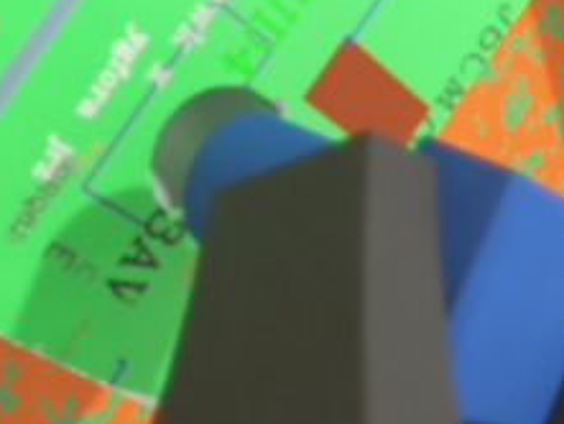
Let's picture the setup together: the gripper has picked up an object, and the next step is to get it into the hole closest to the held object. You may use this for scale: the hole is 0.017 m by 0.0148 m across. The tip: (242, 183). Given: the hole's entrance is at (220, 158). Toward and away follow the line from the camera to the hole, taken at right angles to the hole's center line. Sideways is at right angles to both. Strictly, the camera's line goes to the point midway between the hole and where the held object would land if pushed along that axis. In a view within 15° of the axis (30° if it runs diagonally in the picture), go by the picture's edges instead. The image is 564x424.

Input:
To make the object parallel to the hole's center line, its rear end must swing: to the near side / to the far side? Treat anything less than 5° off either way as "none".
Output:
Near side

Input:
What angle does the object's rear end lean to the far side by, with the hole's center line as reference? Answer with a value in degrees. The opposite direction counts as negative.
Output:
11

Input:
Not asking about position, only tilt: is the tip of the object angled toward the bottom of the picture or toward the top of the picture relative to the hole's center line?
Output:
Down

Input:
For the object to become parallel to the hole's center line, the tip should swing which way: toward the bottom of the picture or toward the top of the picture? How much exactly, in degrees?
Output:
Up, 7°

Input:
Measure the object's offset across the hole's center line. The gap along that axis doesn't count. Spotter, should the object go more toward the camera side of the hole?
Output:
No

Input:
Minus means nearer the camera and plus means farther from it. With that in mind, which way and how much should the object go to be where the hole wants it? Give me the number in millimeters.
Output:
+4 mm

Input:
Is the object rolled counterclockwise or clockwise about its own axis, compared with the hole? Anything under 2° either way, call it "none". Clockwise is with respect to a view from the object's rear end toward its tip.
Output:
Counterclockwise

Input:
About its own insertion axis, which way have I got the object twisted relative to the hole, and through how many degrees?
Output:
Counterclockwise, through 10 degrees.

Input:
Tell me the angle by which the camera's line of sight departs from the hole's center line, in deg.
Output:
35°

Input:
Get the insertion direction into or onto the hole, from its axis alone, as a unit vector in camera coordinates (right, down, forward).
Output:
[-0.62, -0.37, 0.69]

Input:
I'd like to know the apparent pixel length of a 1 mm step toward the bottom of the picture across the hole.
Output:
10.2

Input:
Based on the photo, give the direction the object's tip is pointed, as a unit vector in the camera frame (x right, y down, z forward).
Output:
[-0.78, -0.35, 0.53]

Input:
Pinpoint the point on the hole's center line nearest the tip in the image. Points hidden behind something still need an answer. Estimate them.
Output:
(278, 197)

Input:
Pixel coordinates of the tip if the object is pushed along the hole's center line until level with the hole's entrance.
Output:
(184, 144)

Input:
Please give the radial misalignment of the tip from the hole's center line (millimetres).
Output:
4 mm
